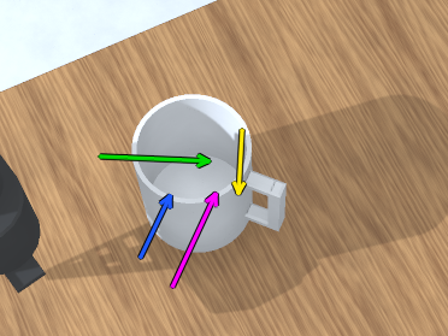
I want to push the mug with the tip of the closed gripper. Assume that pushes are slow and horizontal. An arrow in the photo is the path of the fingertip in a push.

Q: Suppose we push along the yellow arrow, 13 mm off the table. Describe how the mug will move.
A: It slides, and turns clockwise by about 25° (seen from above).

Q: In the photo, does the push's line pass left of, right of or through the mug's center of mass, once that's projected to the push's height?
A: Right of it

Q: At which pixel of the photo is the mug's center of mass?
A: [203, 183]

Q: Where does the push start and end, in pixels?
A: From [242, 130] to [238, 192]
